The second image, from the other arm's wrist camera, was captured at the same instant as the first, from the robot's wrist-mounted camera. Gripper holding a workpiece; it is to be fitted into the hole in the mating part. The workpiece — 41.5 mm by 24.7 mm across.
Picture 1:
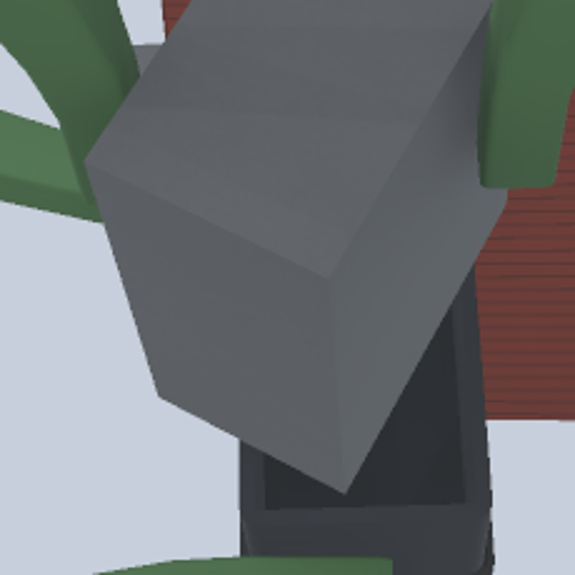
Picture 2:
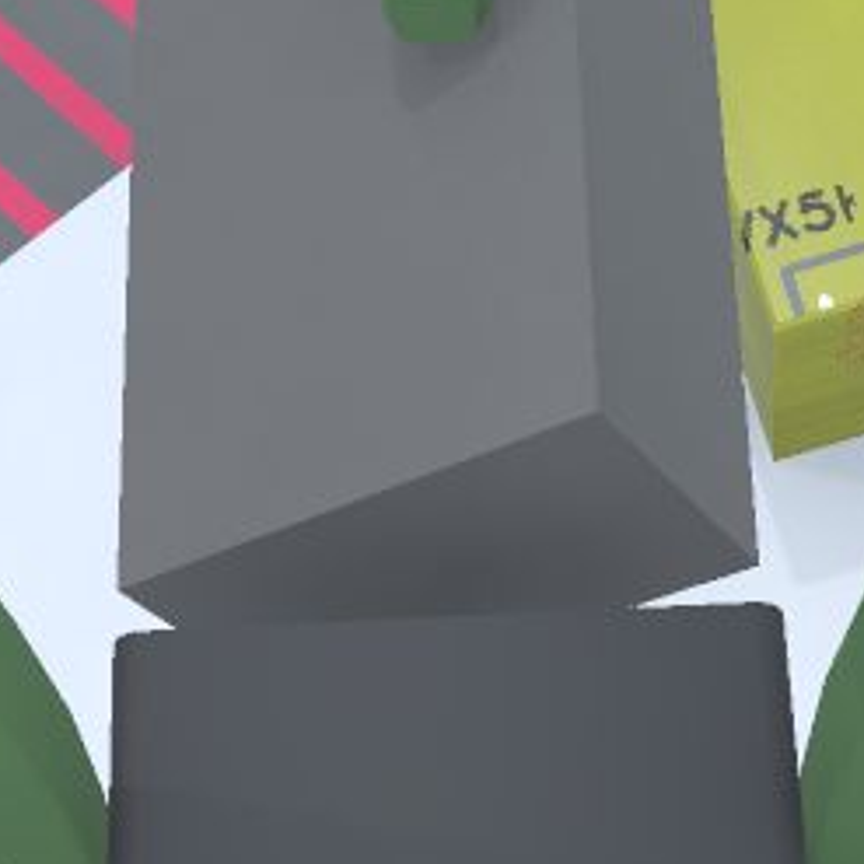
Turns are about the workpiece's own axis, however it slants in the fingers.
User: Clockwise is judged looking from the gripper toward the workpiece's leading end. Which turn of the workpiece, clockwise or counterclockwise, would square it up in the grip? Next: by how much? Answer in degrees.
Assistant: counterclockwise, 30.2 deg
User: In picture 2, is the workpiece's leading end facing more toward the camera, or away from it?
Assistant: toward
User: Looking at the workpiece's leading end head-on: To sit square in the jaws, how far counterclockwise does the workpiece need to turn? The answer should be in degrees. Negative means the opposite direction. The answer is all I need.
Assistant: -30.2
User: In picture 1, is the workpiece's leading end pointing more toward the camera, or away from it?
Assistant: away
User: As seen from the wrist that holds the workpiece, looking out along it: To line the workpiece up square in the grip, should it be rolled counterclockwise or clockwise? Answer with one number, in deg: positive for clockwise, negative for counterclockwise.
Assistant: -30.2
